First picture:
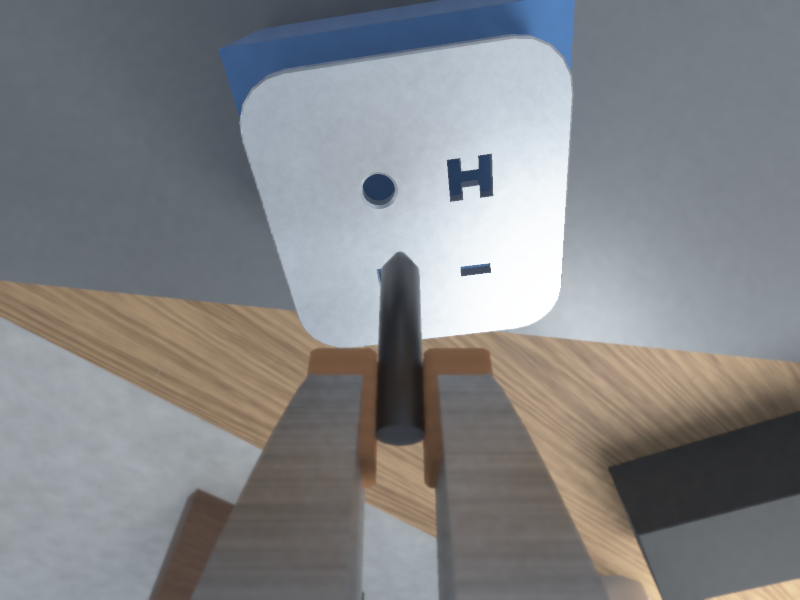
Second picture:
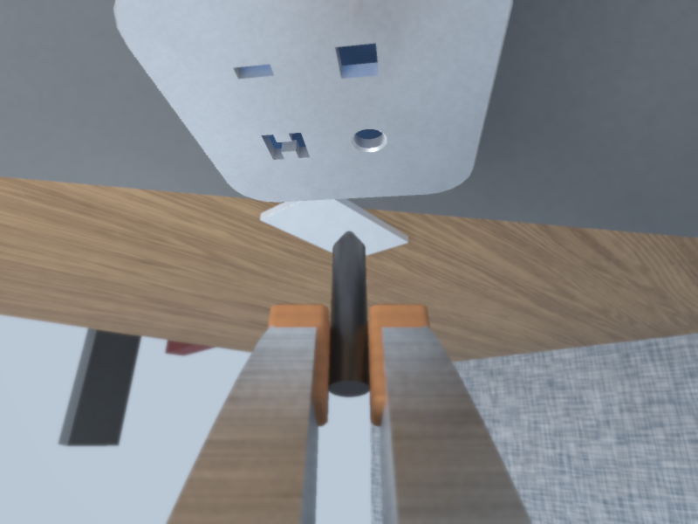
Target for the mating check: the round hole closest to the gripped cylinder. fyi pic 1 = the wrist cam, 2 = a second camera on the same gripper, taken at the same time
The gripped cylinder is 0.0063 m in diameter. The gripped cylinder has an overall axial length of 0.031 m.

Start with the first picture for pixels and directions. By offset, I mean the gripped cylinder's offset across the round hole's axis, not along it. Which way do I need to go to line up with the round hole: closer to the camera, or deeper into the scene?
Closer to the camera.
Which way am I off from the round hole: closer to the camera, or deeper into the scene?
Deeper into the scene.
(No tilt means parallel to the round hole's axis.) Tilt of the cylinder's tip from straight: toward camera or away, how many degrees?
Toward, 17°
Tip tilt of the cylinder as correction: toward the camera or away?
As correction, the tip should be tilted 17° away from the camera.
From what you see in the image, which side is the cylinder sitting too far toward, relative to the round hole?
The right
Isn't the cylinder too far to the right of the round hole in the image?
Yes
